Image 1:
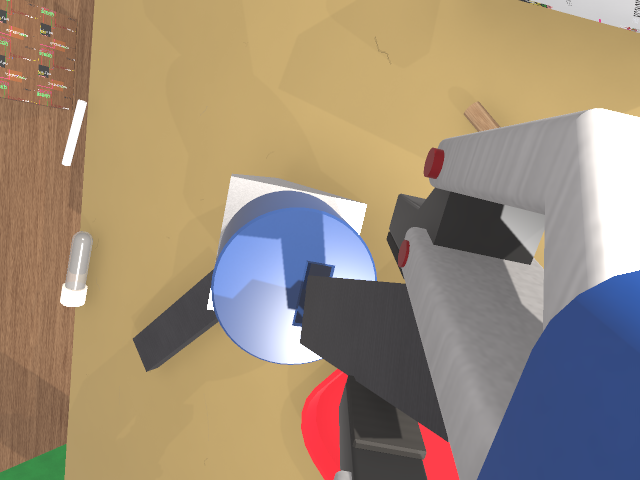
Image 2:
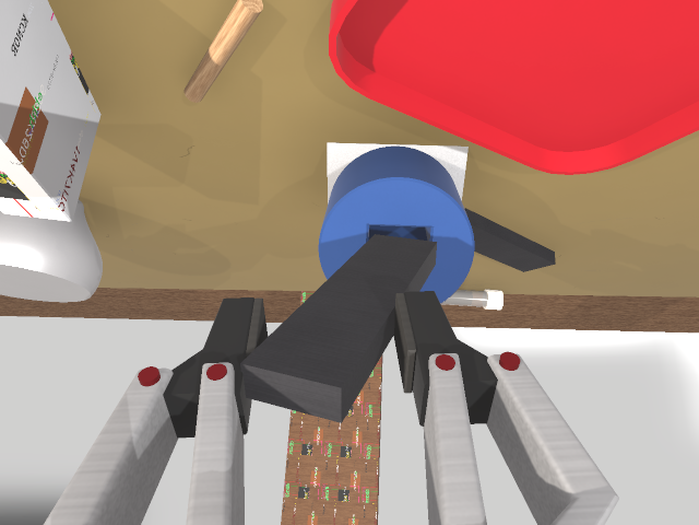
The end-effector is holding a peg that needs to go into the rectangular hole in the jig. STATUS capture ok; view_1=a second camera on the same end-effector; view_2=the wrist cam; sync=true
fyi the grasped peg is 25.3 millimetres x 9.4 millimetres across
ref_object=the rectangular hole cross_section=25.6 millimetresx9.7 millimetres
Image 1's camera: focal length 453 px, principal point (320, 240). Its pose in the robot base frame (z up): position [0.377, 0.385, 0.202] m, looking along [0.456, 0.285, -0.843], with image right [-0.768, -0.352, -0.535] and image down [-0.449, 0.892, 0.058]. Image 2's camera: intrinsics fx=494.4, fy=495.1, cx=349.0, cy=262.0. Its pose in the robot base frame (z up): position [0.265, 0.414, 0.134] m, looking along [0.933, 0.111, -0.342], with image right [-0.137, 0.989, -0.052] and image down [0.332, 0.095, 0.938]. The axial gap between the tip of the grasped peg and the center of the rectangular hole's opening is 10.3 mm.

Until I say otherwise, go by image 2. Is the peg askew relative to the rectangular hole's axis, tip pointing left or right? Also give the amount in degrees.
Right, 17.1°
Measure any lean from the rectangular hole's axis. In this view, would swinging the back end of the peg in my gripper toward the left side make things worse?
Yes
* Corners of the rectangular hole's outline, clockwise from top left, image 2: (368, 226), (431, 228), (429, 249), (368, 247)
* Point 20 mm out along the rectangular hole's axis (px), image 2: (400, 260)
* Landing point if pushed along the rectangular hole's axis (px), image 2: (403, 238)
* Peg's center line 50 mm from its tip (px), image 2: (361, 302)
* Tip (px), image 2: (404, 249)
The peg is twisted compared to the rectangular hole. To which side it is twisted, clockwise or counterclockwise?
Counterclockwise
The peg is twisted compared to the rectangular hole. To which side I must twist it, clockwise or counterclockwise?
Clockwise
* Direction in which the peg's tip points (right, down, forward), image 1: [-0.29, 0.05, 0.96]
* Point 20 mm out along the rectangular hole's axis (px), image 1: (321, 316)
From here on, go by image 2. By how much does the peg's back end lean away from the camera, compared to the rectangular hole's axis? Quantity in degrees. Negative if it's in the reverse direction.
-7.5
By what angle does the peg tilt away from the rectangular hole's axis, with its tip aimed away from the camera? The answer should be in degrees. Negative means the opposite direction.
7.5
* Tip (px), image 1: (315, 310)
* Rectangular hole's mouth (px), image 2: (399, 237)
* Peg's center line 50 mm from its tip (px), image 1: (368, 328)
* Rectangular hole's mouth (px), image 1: (313, 295)
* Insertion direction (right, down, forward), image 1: [-0.15, -0.24, 0.96]
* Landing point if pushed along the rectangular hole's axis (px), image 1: (312, 300)
